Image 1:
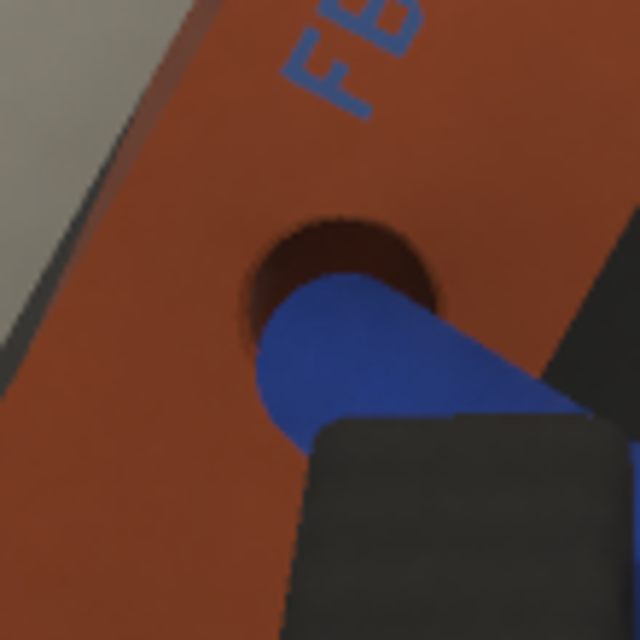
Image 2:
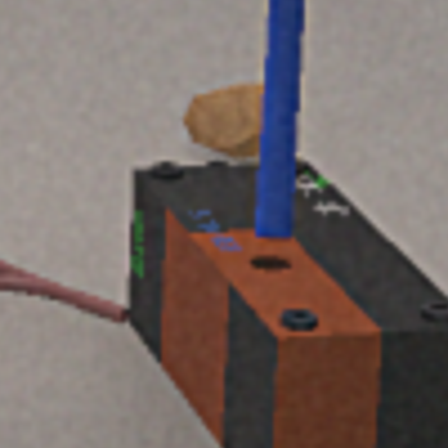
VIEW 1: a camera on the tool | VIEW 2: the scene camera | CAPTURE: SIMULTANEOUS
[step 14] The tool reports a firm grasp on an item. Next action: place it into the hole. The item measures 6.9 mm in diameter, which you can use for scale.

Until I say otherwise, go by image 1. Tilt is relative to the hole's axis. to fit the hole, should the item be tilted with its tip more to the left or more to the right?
right

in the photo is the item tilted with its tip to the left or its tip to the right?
left

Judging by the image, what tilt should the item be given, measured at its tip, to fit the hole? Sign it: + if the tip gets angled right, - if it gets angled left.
13°

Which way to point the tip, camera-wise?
Toward the camera.

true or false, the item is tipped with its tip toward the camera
false
